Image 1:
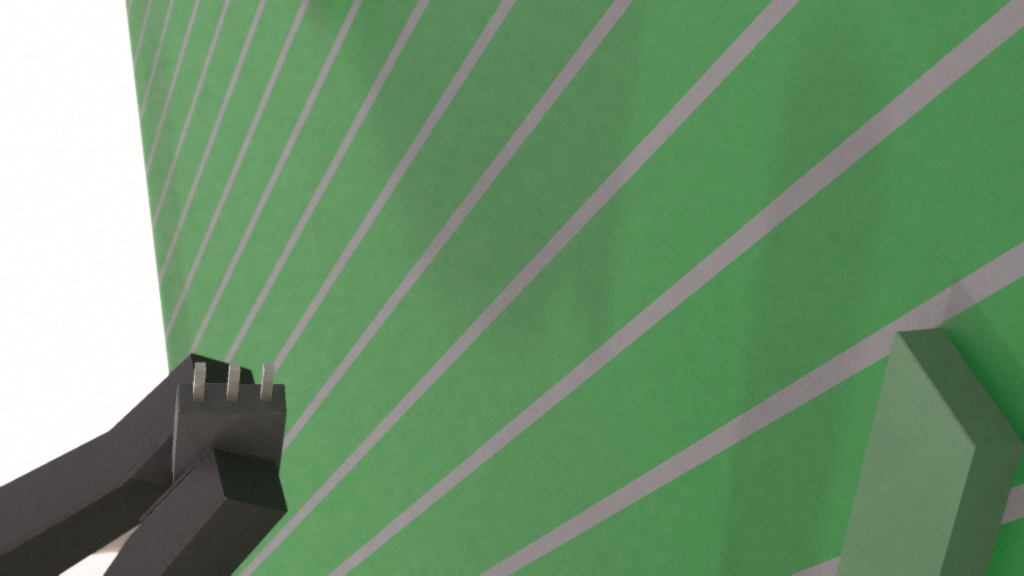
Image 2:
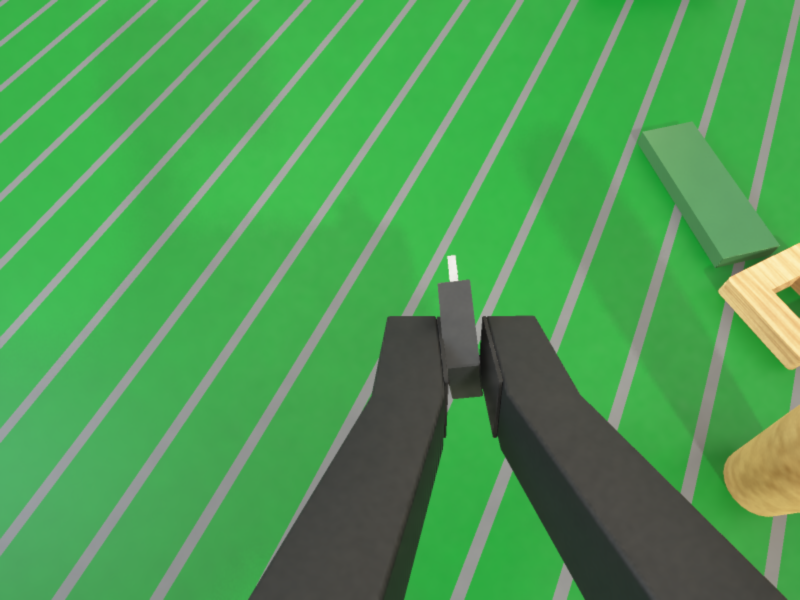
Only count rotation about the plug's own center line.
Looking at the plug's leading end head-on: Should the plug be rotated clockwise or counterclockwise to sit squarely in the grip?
counterclockwise
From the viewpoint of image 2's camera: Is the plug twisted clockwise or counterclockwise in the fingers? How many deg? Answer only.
counterclockwise, 9°
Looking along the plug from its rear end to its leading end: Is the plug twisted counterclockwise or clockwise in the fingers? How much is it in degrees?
counterclockwise, 9°
